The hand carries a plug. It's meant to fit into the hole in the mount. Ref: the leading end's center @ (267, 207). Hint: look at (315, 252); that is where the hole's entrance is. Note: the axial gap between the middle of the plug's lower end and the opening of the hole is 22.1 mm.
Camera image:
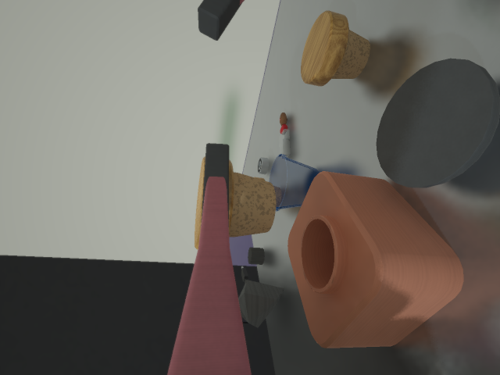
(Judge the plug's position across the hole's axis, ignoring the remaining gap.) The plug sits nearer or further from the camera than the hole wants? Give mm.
Further, 8.4 mm.
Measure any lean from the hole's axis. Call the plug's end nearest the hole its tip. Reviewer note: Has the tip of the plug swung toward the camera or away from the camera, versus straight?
The tip has swung 2° away from the camera.
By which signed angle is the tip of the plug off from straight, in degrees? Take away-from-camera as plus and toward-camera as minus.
+2°
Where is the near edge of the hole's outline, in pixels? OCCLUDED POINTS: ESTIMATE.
(334, 257)
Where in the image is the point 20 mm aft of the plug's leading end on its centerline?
(226, 203)
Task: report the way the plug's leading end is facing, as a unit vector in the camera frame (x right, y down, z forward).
[0.96, 0.09, 0.25]
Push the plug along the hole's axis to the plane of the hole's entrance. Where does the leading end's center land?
(309, 211)
